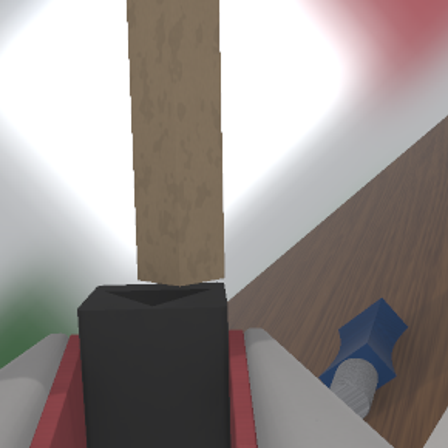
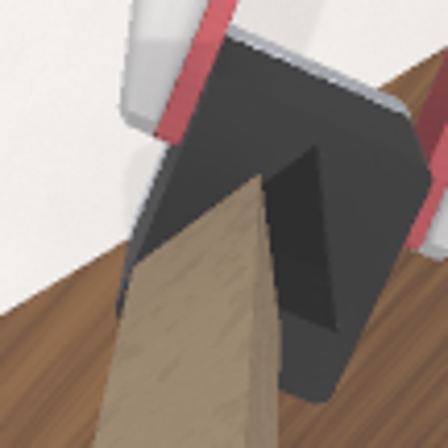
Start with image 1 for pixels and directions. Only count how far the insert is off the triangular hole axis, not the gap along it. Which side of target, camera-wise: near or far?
Far.
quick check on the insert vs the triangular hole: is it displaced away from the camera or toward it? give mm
away from the camera, 2 mm
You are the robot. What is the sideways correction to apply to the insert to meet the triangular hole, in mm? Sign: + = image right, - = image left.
-4 mm
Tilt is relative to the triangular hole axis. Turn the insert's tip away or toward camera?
away
